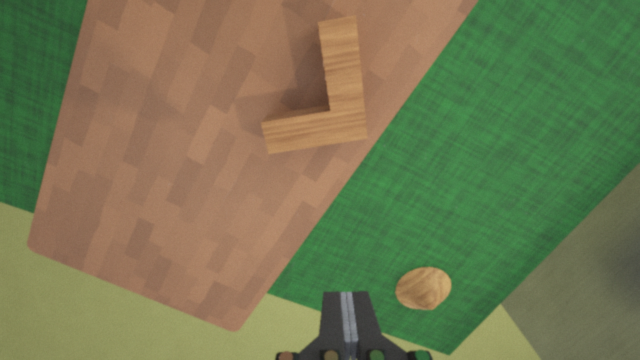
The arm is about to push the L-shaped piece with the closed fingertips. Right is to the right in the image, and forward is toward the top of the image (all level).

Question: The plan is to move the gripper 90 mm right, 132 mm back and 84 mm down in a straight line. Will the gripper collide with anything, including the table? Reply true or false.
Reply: false
